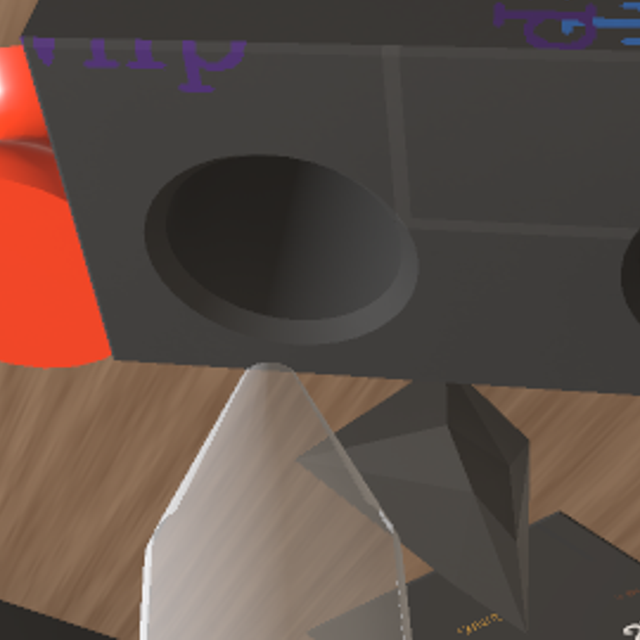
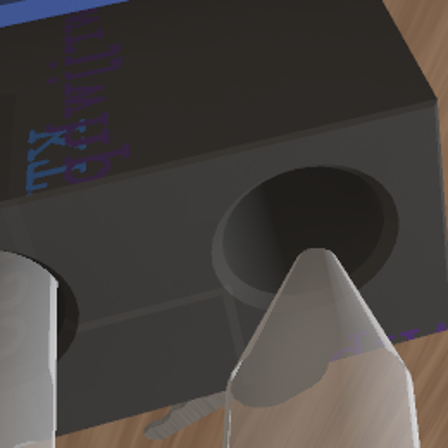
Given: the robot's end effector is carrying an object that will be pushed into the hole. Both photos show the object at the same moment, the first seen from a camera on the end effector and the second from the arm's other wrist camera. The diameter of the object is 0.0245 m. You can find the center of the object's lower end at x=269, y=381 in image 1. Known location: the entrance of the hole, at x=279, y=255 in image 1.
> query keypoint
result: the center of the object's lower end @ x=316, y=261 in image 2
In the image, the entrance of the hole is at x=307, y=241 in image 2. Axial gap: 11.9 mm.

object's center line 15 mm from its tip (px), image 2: x=318, y=347
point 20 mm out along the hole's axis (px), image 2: x=335, y=335
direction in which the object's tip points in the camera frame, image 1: [-0.04, -0.55, 0.83]
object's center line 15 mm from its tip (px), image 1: x=272, y=499

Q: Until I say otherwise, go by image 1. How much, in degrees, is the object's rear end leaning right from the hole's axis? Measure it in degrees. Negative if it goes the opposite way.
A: 10

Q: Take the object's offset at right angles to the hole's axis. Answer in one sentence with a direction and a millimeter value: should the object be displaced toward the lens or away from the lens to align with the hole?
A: It should be displaced 6.7 mm toward the lens.

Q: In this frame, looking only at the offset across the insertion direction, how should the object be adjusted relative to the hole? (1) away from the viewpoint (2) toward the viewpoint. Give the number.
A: 2
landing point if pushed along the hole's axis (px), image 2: x=300, y=209
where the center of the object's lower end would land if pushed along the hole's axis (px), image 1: x=287, y=296

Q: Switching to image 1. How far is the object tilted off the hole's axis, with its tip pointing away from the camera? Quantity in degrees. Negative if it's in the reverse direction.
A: 7

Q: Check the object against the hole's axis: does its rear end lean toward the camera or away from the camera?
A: toward
